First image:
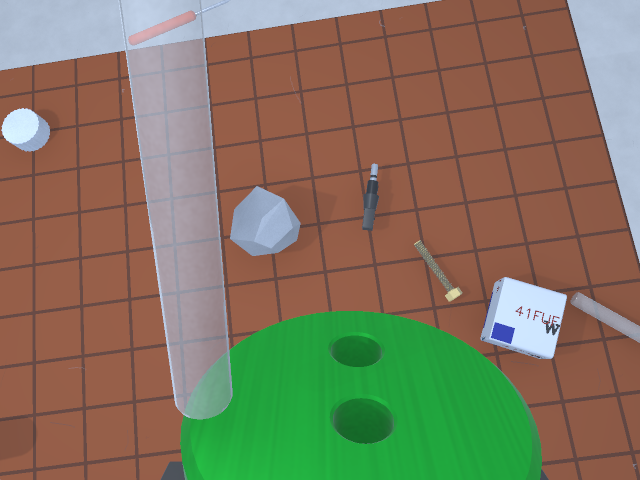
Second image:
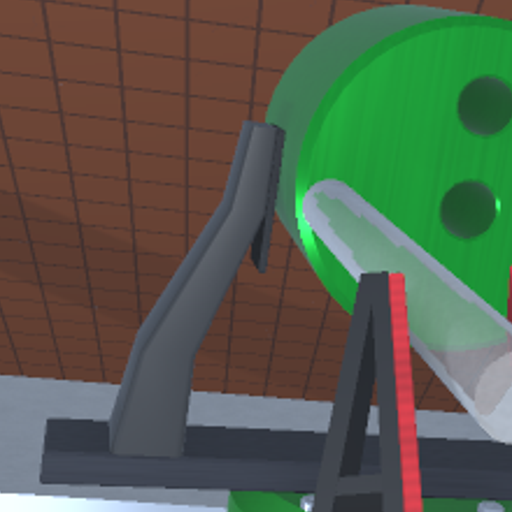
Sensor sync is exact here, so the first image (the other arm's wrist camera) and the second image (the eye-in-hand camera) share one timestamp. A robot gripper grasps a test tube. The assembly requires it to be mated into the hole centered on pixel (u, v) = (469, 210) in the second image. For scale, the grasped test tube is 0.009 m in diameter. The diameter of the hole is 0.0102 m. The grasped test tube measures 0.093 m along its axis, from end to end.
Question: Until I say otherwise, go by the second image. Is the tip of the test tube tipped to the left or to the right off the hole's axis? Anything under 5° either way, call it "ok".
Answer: ok
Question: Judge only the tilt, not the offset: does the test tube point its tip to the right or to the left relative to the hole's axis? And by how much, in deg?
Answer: 1° left
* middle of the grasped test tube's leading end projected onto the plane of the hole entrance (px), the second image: x=323, y=200
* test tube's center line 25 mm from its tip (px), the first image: x=189, y=262
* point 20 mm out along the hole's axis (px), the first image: x=368, y=316
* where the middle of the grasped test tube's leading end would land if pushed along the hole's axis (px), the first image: x=207, y=422
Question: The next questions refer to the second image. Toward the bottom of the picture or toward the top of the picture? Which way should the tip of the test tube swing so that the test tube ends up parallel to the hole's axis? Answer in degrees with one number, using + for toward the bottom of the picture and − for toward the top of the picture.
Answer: -1
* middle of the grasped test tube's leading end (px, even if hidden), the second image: x=328, y=205
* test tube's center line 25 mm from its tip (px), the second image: x=361, y=237
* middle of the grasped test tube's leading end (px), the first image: x=204, y=400
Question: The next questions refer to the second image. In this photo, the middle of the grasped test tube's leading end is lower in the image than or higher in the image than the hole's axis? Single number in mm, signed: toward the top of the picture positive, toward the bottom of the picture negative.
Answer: +3.4
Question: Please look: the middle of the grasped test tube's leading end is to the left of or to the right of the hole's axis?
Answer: left
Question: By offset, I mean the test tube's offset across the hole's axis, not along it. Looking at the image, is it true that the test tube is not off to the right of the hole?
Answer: Yes
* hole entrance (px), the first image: x=363, y=417
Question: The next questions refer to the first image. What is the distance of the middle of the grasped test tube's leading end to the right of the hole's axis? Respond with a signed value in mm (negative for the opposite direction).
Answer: -25.8
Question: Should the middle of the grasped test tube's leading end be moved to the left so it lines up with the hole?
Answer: no
